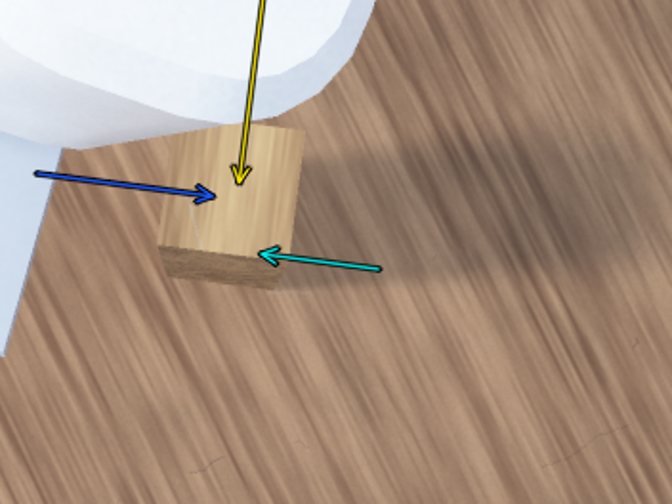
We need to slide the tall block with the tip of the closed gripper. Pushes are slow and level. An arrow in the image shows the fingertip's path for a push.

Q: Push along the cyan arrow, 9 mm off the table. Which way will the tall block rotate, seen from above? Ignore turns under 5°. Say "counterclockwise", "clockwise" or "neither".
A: clockwise
